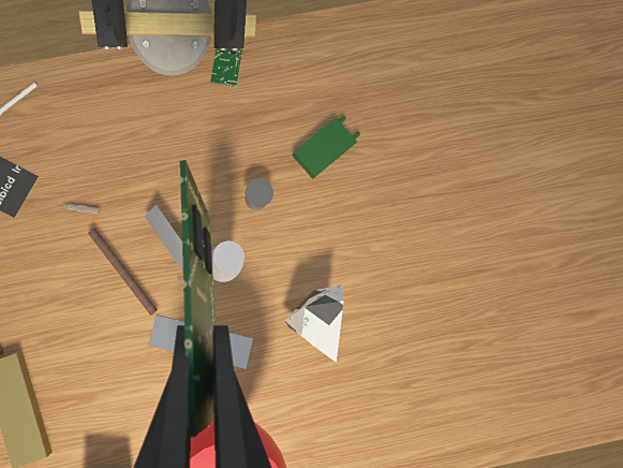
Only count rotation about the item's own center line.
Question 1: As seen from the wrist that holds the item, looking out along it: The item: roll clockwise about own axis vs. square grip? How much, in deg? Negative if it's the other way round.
-12
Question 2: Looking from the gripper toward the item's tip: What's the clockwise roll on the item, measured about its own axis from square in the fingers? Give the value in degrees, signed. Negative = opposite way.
-12
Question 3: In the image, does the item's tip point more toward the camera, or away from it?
away
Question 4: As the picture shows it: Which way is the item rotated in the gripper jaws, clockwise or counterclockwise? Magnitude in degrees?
12° counterclockwise
